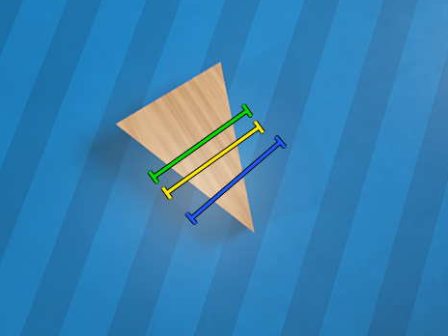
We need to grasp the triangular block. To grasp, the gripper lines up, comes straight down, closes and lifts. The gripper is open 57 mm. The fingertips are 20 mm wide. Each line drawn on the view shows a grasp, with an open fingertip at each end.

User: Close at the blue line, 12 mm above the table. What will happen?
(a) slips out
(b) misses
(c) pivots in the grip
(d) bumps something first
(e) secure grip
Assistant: e
